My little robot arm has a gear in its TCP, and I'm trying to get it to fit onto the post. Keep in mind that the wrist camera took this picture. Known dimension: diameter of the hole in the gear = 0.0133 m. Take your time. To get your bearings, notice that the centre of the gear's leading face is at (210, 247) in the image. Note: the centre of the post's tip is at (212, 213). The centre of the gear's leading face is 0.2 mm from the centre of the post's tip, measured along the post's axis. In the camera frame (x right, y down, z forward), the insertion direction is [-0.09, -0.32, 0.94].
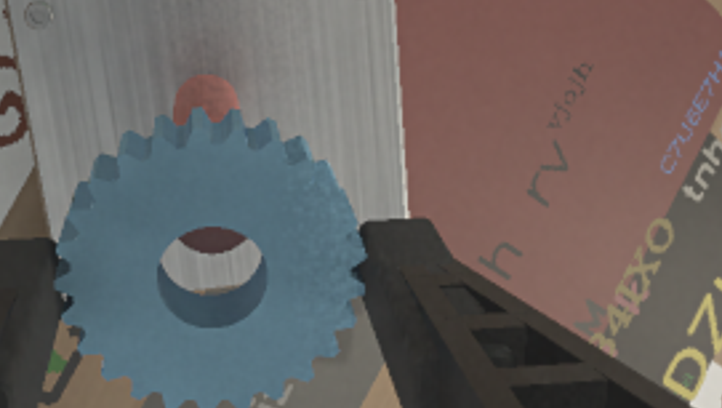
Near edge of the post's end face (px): (210, 171)
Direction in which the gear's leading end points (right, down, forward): [-0.09, -0.32, 0.94]
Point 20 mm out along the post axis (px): (216, 279)
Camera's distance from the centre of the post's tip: 13.2 cm
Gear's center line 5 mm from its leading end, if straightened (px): (211, 263)
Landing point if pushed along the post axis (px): (210, 247)
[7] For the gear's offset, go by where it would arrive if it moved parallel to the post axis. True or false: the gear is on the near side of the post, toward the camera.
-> False
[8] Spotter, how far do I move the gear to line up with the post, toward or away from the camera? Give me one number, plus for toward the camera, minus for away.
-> +4.6 mm
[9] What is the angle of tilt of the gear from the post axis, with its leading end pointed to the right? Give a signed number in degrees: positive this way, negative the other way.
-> 0
